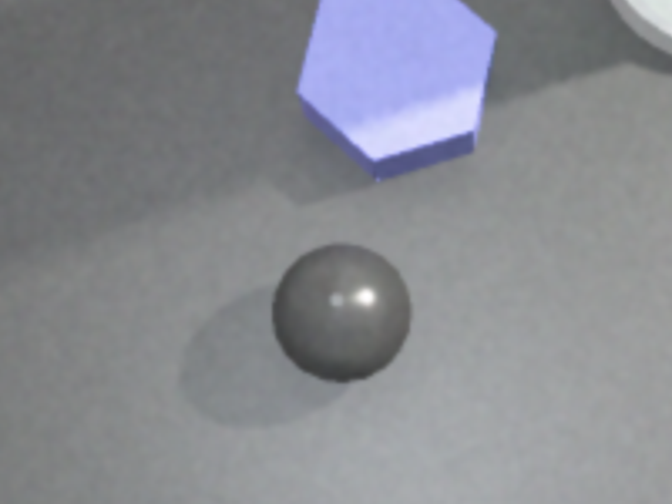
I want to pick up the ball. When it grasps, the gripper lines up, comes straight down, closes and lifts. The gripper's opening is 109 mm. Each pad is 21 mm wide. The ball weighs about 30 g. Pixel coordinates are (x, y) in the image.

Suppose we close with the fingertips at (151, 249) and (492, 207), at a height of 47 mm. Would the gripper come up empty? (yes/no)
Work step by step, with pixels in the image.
Way in: clear.
Between the pads: nothing. They close 5 mm short of it.
Answer: yes
